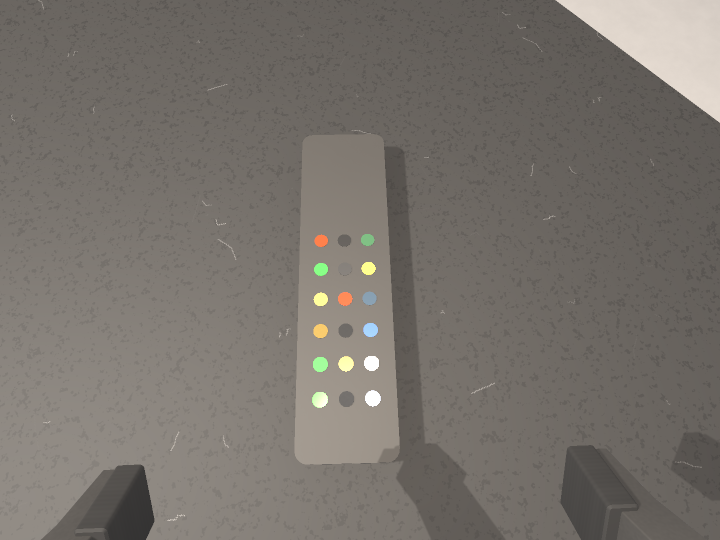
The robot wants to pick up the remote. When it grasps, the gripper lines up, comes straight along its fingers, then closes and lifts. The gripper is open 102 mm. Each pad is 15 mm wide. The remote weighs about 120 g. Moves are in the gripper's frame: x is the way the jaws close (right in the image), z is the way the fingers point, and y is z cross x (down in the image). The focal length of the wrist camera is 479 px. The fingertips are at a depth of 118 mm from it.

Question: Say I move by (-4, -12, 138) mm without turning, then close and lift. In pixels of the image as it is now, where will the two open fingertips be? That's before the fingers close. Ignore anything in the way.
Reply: (243, 273) and (441, 266)

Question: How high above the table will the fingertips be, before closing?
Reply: 14 mm

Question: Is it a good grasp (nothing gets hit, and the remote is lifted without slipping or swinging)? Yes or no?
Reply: Yes

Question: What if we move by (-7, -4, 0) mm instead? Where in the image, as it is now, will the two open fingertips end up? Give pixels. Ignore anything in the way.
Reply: (118, 481) and (536, 462)
